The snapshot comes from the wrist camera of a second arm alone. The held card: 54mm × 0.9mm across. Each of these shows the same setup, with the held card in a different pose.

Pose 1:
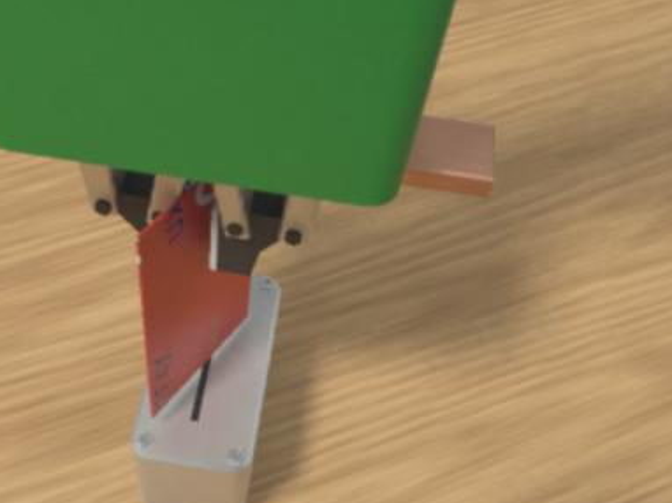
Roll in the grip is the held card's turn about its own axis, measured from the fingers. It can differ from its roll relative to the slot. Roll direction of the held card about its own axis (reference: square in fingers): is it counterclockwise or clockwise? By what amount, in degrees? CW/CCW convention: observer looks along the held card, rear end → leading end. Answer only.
Clockwise, 26.5°

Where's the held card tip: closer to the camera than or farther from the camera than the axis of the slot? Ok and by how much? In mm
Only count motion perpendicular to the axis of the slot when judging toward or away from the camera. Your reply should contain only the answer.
Closer, 8.5 mm

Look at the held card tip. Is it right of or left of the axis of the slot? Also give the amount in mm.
Left, 2.7 mm

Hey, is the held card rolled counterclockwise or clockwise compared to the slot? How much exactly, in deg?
Clockwise, 26.5°

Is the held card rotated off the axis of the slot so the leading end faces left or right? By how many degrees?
Left, 0.6°

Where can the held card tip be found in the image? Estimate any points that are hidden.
(201, 365)

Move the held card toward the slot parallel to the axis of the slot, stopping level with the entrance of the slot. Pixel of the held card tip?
(201, 372)

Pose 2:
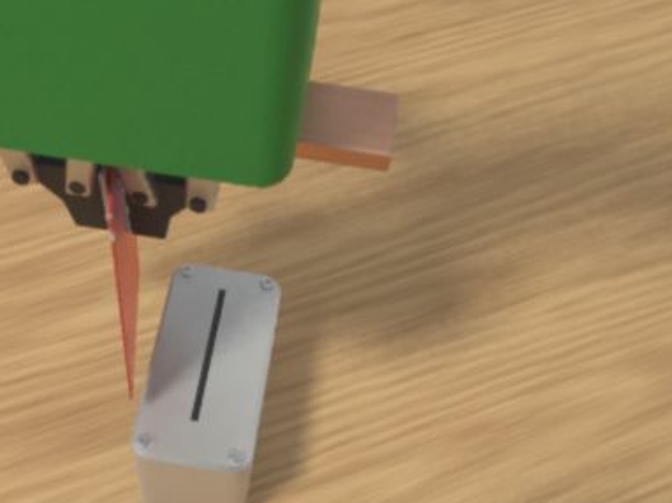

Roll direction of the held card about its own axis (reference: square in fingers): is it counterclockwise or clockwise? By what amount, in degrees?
Counterclockwise, 10.6°

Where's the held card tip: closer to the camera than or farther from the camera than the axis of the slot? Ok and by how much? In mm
Farther, 3.9 mm

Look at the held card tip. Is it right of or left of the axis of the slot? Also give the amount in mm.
Left, 25.6 mm

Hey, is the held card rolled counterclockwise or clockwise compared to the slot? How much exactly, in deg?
Counterclockwise, 10.6°

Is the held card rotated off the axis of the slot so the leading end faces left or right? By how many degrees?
Left, 1.2°

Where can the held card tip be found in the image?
(135, 332)

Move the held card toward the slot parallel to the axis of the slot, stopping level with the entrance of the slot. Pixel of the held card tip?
(137, 347)

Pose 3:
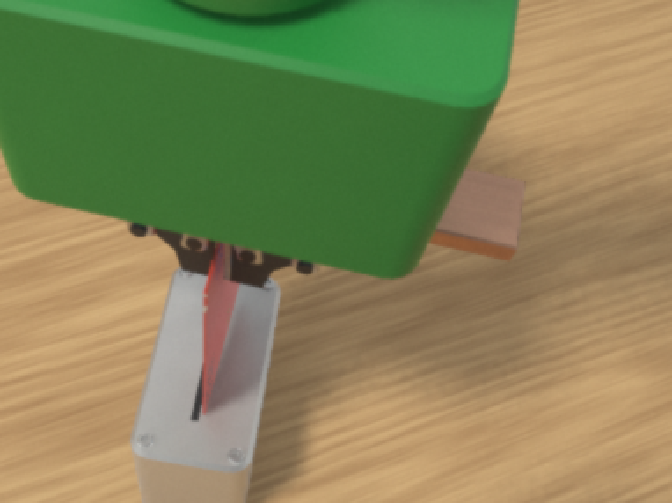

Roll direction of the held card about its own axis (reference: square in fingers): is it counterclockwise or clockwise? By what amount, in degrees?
0.0°

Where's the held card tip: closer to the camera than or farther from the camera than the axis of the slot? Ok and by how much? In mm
Farther, 1.1 mm

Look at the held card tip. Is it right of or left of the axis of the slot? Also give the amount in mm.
Right, 4.7 mm

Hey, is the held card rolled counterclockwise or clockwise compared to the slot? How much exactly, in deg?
Clockwise, 3.2°

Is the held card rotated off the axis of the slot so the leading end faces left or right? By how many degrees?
Left, 0.2°

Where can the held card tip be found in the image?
(222, 345)

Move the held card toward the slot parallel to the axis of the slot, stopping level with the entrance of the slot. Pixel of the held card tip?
(222, 350)

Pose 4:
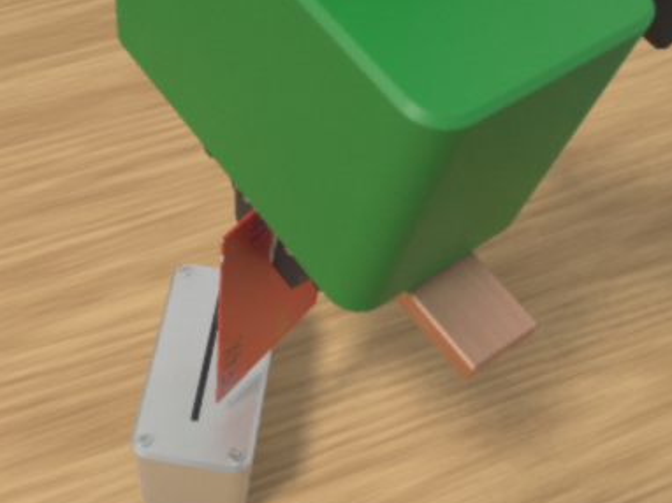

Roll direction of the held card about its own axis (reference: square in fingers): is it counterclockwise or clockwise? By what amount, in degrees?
Counterclockwise, 14.3°

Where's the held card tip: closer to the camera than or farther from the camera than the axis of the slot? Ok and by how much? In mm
Closer, 3.1 mm

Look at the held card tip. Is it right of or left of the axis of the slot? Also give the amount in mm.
Right, 20.6 mm

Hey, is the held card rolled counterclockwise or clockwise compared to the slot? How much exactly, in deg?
Clockwise, 30.7°

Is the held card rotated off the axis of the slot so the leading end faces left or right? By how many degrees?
0.0°

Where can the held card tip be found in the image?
(267, 351)

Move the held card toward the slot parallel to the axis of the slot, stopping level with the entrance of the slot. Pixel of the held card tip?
(265, 364)

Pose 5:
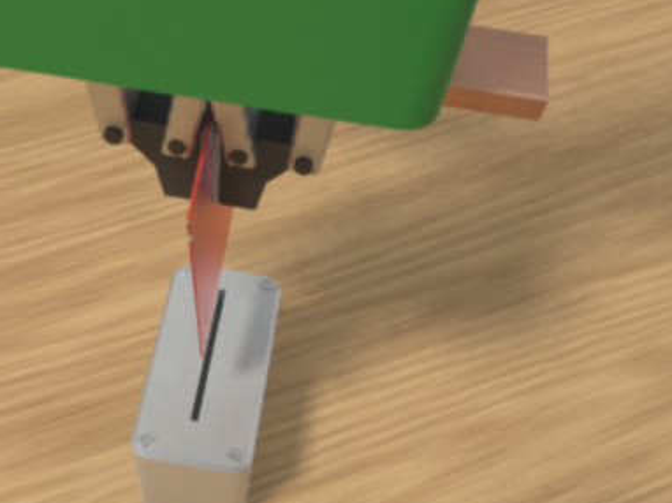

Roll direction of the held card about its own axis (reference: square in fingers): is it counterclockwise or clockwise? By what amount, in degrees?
0.0°

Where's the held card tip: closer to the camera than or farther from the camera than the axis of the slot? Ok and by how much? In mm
Farther, 8.1 mm

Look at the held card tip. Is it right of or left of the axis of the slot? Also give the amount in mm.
Right, 2.4 mm

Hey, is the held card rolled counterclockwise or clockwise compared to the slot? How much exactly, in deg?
Clockwise, 0.2°

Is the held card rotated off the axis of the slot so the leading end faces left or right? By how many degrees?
Right, 1.8°

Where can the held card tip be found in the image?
(217, 281)

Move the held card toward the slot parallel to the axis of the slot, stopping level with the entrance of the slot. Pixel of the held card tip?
(216, 333)

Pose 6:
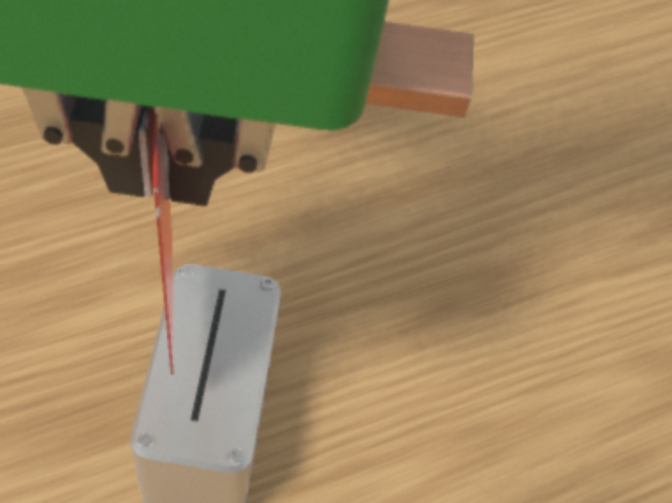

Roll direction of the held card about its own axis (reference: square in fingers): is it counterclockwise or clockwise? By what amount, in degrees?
Counterclockwise, 11.5°

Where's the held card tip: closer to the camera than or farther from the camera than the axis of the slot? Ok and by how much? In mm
Farther, 3.2 mm

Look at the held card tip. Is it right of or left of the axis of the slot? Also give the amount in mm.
Left, 12.4 mm

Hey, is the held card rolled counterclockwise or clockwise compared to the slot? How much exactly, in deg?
Counterclockwise, 12.2°

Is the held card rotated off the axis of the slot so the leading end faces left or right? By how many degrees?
Right, 0.5°

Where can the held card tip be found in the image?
(171, 302)

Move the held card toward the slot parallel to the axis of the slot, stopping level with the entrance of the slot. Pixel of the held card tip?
(174, 345)

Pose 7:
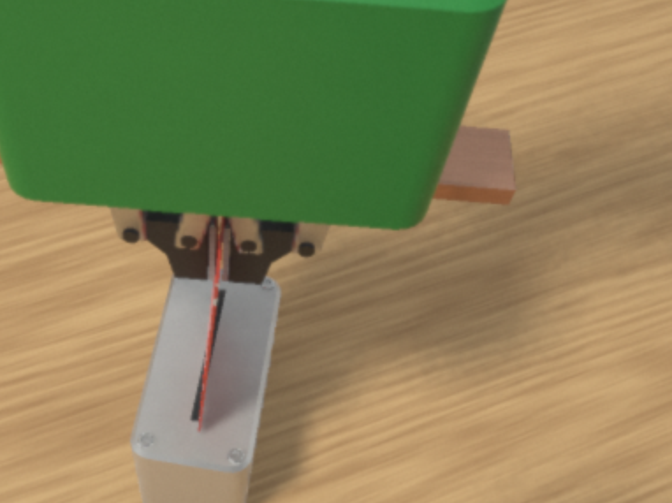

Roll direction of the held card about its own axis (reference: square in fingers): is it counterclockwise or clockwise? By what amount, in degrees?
0.0°

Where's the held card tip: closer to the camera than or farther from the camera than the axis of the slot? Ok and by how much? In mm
Closer, 6.0 mm

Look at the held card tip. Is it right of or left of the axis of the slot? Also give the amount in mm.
Left, 1.0 mm

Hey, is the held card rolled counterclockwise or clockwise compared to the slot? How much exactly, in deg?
Counterclockwise, 5.7°

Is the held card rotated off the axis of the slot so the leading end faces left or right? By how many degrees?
Left, 3.1°

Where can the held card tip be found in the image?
(206, 362)

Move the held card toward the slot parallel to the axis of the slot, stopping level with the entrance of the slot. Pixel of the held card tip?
(206, 366)

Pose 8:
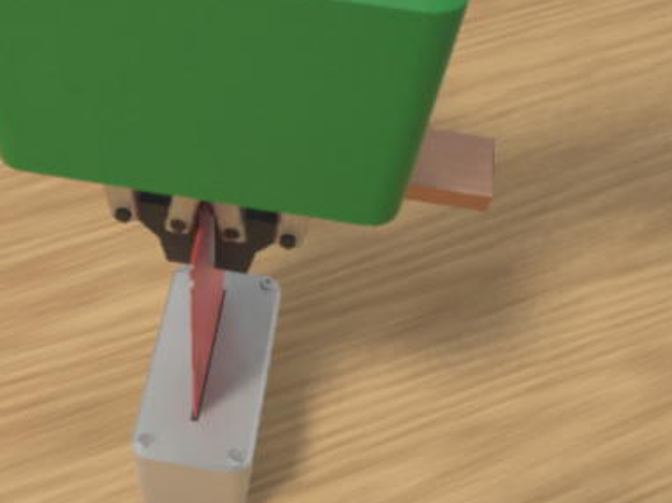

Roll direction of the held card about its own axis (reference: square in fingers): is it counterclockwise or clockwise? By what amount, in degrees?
0.0°

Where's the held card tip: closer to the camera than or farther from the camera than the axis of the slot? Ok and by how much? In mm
0.0 mm

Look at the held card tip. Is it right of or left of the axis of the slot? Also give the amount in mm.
0.0 mm

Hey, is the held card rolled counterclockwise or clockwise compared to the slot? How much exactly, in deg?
0.0°

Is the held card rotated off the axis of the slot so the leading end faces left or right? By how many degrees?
0.0°

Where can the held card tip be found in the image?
(209, 351)

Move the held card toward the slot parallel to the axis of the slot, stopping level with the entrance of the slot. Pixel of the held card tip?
(209, 352)
